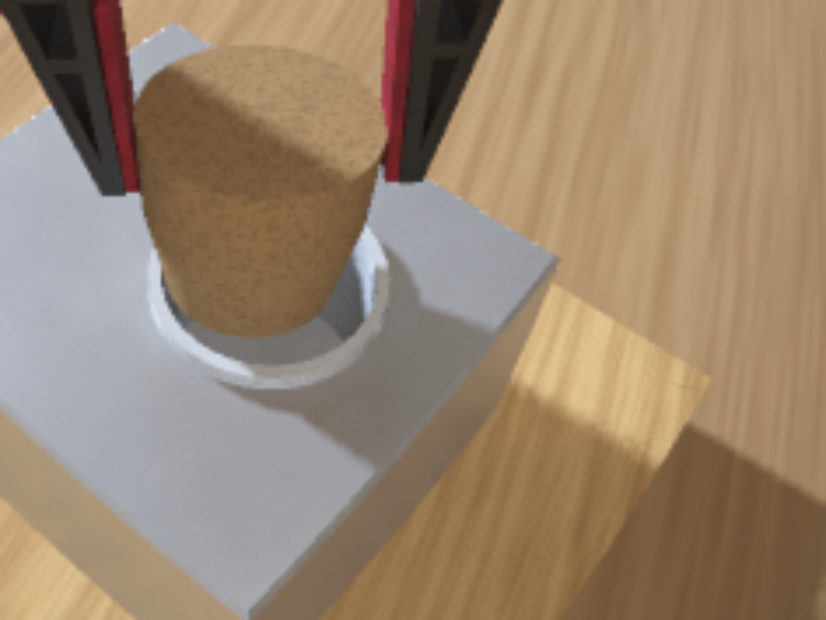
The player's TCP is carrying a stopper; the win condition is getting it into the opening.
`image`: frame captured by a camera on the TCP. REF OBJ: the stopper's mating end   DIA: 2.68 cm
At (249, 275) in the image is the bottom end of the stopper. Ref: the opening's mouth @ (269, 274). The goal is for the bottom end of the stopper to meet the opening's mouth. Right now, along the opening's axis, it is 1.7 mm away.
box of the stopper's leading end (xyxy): [167, 220, 332, 337]
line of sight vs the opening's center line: 36°
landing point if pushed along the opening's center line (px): (249, 283)
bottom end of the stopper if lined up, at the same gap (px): (269, 266)
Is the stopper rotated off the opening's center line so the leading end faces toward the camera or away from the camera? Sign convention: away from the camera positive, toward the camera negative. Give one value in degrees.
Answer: -8
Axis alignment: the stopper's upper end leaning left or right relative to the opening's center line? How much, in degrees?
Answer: 0°
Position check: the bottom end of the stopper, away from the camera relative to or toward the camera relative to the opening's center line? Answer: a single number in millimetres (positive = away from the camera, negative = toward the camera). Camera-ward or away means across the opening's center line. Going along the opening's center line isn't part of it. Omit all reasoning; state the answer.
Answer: -1.7
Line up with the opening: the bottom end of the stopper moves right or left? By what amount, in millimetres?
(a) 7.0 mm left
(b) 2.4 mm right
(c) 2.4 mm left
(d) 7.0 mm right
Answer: b
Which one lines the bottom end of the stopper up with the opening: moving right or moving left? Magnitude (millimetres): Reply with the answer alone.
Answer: right, 2.4 mm
